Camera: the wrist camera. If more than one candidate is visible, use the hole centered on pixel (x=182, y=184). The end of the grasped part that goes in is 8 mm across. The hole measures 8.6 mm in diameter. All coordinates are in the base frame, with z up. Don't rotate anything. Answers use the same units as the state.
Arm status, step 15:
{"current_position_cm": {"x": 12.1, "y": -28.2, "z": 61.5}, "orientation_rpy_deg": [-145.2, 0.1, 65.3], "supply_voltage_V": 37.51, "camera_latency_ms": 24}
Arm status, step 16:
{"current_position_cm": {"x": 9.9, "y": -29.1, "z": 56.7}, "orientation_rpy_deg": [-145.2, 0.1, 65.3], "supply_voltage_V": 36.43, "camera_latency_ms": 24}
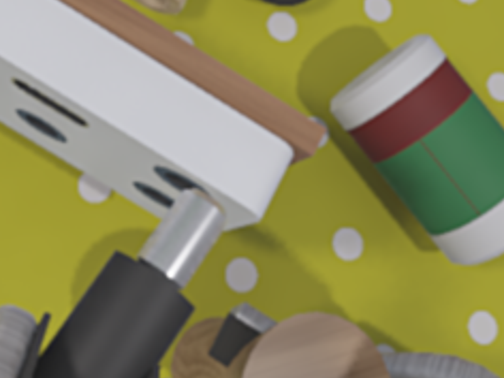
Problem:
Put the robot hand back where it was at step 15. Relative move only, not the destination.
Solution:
{"x": 2.2, "y": 0.9, "z": 4.8}
